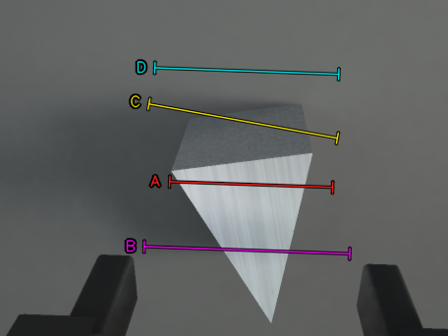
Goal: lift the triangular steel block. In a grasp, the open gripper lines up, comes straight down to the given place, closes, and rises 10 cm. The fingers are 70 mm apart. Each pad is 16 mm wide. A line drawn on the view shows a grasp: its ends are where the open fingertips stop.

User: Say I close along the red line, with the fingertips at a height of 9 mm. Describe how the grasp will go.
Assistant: It's held firmly, and lifts cleanly.
